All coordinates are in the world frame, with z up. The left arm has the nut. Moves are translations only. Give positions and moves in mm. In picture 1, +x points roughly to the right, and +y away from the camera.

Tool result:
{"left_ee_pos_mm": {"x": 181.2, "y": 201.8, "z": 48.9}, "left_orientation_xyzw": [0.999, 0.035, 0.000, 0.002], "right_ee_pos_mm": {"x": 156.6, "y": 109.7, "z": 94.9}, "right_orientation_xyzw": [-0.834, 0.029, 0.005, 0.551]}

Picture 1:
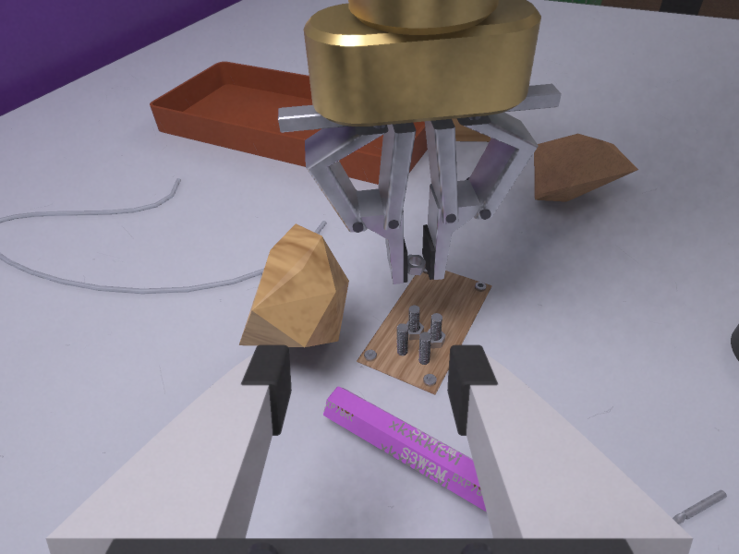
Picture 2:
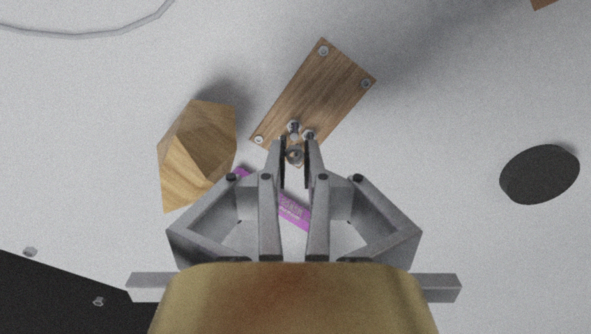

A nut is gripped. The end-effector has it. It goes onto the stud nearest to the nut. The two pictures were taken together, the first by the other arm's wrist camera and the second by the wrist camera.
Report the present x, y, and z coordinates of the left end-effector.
{"x": 181.2, "y": 201.8, "z": 48.9}

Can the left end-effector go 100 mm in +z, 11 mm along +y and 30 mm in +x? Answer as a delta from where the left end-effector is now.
{"x": 30.0, "y": 11.0, "z": 100.0}

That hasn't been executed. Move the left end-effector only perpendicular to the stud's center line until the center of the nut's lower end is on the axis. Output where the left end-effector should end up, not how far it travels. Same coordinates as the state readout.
{"x": 181.5, "y": 197.7, "z": 48.9}
